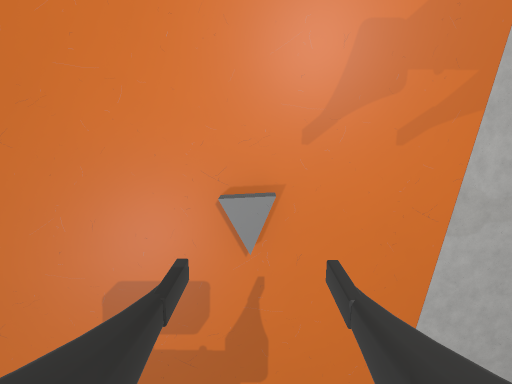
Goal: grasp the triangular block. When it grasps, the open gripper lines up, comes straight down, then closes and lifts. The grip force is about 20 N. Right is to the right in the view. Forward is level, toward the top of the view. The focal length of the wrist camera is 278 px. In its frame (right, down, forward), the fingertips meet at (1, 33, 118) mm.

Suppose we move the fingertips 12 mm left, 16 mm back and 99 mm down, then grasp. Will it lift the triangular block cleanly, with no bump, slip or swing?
No.

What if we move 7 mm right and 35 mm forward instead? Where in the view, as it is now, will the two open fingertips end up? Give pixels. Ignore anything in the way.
(201, 187) and (346, 188)

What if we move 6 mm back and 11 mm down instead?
(195, 271) and (319, 272)

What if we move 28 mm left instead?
(124, 269) and (260, 270)

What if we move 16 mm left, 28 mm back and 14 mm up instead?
(143, 351) and (291, 353)

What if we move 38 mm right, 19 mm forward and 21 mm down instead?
(275, 213) and (395, 214)

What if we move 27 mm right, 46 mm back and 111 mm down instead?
(254, 260) and (323, 261)
